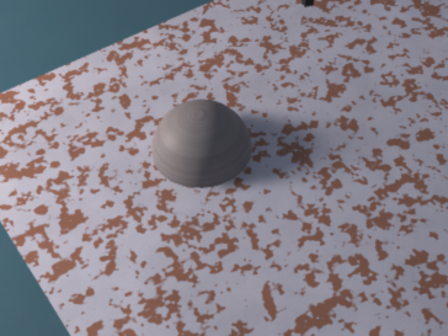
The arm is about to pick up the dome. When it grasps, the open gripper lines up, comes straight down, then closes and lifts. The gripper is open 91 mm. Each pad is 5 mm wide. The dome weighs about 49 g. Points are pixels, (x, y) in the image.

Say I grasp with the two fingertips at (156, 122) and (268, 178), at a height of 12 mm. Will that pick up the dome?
Yes
